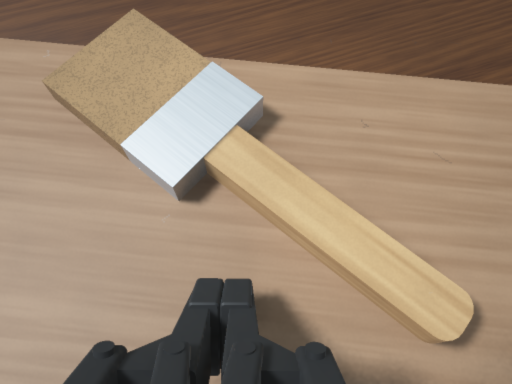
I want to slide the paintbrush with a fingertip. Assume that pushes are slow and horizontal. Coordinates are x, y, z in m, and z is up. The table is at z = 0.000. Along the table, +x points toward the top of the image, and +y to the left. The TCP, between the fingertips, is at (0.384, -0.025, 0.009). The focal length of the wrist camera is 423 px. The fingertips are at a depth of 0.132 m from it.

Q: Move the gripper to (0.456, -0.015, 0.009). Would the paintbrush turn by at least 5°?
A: No.
